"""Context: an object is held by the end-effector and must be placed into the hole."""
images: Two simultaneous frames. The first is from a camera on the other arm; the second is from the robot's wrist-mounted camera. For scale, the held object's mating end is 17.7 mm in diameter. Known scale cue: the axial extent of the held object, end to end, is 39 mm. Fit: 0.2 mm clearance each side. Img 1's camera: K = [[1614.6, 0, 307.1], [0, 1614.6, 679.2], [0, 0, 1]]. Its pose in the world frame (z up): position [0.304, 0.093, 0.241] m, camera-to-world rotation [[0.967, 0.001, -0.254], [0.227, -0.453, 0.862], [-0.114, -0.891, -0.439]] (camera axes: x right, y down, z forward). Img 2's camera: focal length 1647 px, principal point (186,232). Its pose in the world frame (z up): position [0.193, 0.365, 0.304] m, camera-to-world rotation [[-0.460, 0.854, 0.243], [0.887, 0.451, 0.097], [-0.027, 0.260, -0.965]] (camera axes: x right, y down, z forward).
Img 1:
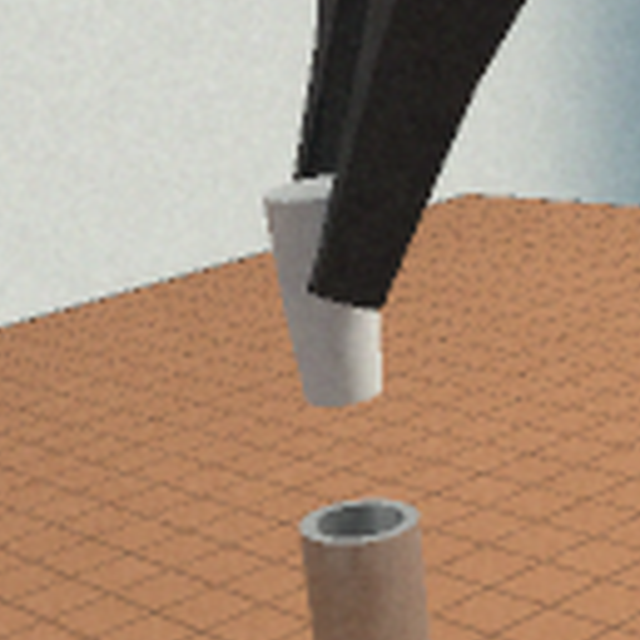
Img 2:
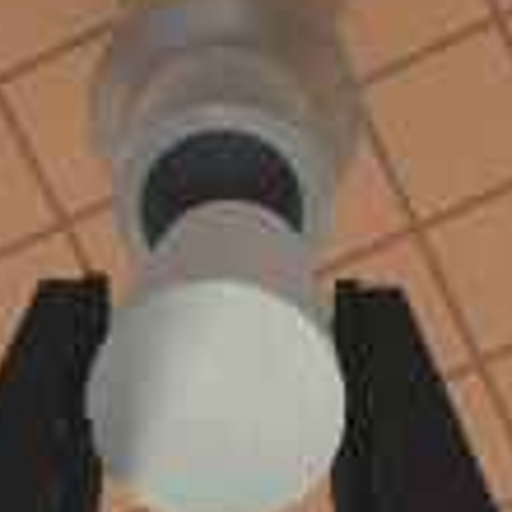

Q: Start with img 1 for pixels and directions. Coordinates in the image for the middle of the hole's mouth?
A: (358,520)

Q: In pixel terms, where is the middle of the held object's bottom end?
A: (343,392)

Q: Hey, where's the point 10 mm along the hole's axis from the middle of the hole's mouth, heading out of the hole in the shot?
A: (353,472)

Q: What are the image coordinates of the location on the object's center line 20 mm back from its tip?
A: (328,289)

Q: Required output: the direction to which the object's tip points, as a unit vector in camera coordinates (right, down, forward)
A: [0.15, 0.87, 0.47]

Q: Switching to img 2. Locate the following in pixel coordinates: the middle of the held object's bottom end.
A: (230,277)

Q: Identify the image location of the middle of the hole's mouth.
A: (221,209)

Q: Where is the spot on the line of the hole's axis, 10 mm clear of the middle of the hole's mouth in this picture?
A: (220,233)

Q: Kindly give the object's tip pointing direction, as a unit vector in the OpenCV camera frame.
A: [0.05, -0.22, 0.97]

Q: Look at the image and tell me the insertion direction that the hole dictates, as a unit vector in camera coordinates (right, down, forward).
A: [0.03, -0.26, 0.97]

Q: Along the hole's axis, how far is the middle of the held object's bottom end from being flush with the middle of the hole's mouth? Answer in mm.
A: 25.8 mm

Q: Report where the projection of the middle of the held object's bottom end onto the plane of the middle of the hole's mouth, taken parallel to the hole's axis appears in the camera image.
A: (230,210)

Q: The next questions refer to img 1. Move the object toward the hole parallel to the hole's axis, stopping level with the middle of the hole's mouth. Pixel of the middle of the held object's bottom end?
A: (357,519)

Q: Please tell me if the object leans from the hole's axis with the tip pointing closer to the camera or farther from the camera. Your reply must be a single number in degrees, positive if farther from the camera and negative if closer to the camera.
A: 2

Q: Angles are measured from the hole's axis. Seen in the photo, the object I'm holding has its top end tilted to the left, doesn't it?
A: Yes

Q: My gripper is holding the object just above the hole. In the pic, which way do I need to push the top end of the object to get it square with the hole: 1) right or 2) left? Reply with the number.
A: 1

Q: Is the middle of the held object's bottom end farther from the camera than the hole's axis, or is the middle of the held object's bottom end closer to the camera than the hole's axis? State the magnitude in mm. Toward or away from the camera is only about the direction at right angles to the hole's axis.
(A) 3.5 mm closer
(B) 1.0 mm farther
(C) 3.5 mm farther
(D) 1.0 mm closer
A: B

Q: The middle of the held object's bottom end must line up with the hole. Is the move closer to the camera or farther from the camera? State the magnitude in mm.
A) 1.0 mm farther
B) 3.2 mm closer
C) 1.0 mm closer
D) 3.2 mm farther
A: C
